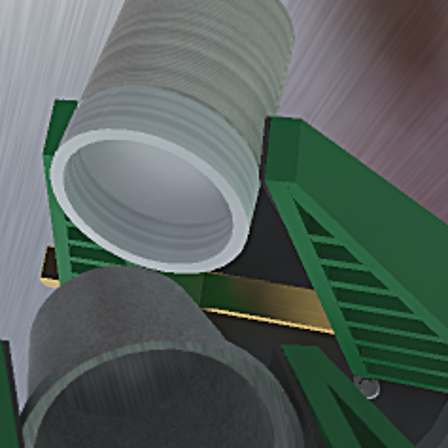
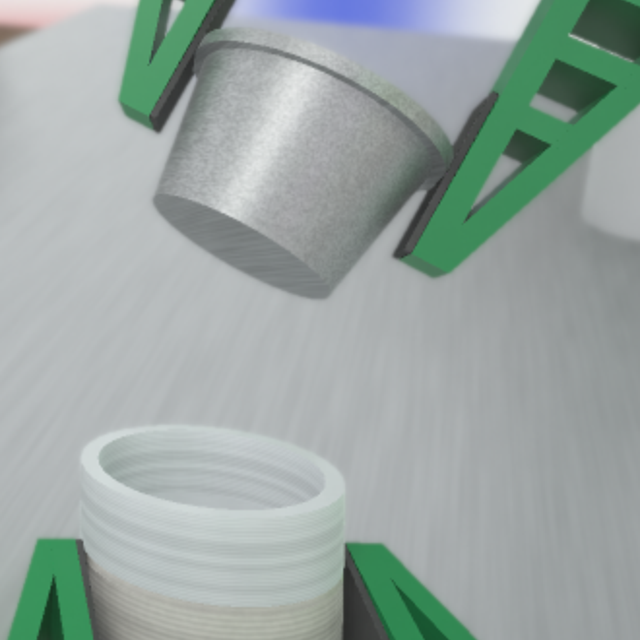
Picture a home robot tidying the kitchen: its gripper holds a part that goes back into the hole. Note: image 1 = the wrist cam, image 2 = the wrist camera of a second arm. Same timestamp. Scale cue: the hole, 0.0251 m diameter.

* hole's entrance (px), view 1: x=144, y=203
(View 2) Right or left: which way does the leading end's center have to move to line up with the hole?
left
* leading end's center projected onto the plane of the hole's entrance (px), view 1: x=165, y=196
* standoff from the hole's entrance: 2.5 cm
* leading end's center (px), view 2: x=237, y=247
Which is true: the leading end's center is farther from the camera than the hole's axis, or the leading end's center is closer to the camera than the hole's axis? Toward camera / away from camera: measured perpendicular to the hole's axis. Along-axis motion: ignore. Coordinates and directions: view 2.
farther
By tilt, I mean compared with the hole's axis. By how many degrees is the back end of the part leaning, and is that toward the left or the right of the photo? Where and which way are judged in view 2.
27°, toward the right.
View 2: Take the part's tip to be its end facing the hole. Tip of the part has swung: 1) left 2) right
1
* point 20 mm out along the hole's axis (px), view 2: x=212, y=291
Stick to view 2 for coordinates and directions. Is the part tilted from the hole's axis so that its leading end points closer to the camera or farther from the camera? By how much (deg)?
closer, 23°
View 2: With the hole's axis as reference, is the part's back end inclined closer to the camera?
no
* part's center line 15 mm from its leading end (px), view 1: x=146, y=431
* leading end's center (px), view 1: x=116, y=342
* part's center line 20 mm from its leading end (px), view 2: x=318, y=105
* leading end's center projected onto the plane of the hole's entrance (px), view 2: x=233, y=460
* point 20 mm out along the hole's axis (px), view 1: x=105, y=316
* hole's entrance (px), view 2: x=208, y=465
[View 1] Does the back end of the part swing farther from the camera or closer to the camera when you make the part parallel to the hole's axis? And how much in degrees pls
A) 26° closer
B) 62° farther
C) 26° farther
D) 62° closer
C
